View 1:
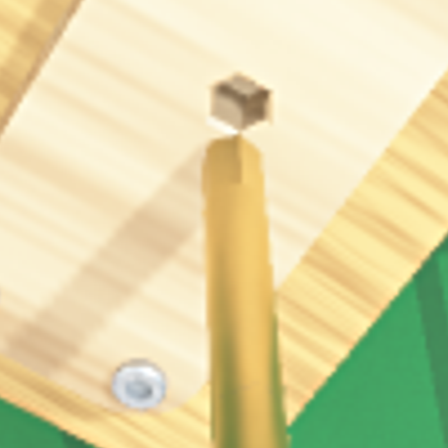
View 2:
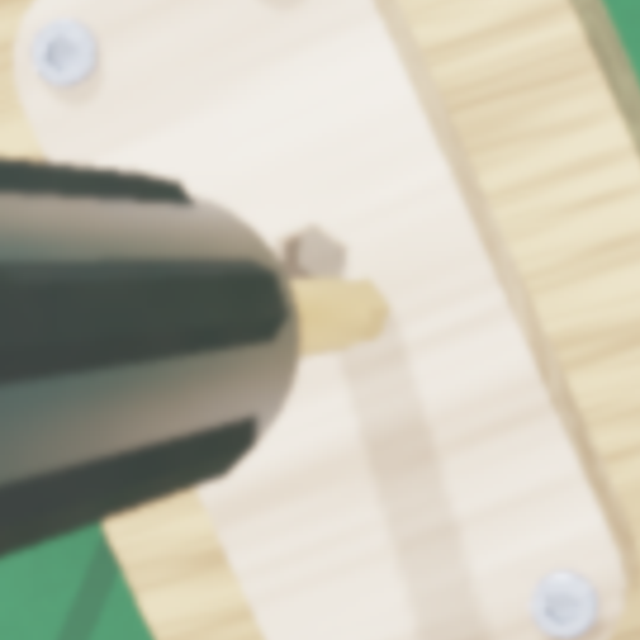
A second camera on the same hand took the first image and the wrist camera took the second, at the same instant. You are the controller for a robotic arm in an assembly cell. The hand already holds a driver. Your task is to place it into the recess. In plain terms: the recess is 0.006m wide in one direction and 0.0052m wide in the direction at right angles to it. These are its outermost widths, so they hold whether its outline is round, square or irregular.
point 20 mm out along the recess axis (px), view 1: [209, 233]
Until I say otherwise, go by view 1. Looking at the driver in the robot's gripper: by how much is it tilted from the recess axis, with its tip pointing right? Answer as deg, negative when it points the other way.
-7.6
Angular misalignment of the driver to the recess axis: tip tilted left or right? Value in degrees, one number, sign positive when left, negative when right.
7.6
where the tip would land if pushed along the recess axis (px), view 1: [232, 155]
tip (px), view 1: [231, 158]
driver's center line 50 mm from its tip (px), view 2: [199, 331]
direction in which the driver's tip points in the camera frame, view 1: [0.00, -0.57, 0.82]
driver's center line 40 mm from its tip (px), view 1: [247, 407]
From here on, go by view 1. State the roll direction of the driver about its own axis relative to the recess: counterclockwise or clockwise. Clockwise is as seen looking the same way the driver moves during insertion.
clockwise
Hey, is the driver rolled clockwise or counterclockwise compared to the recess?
clockwise
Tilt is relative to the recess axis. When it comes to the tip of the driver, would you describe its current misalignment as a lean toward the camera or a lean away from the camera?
Away
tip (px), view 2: [358, 311]
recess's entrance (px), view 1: [238, 106]
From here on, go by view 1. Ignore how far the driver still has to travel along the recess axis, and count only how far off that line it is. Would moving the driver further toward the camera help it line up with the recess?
Yes
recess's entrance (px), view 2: [311, 265]
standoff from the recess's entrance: 0.6 mm
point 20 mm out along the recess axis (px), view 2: [248, 314]
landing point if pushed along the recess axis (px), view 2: [359, 309]
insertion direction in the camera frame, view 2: [0.26, -0.13, 0.96]
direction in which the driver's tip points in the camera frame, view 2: [0.24, 0.04, 0.97]
